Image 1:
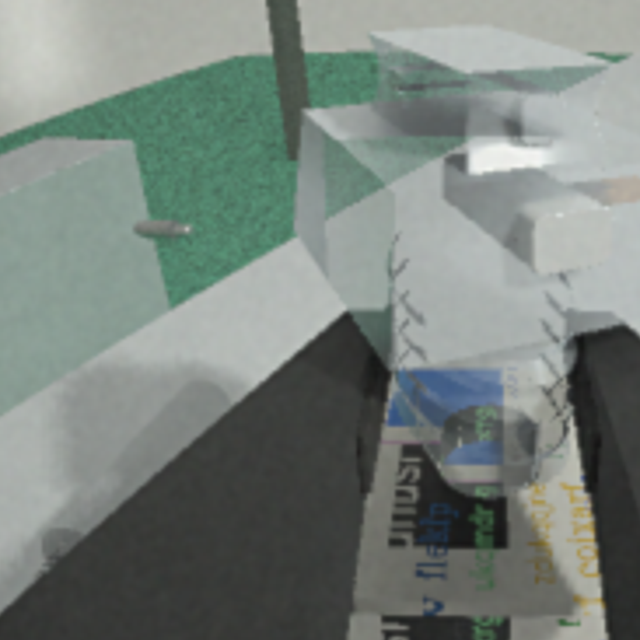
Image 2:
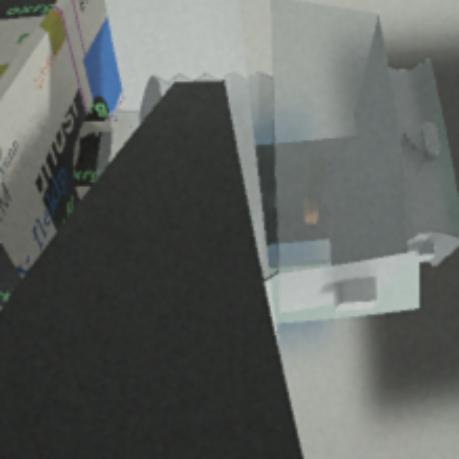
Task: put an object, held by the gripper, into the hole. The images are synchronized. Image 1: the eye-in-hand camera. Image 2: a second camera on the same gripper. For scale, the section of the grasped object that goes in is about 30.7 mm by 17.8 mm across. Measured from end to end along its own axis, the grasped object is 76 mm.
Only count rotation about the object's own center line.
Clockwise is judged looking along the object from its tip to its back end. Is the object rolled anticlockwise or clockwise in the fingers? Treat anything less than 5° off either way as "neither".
clockwise
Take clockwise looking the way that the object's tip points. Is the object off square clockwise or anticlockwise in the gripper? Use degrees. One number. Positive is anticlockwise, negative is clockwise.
24
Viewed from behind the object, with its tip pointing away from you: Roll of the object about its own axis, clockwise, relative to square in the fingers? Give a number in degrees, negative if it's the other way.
-24
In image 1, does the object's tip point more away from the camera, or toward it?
away
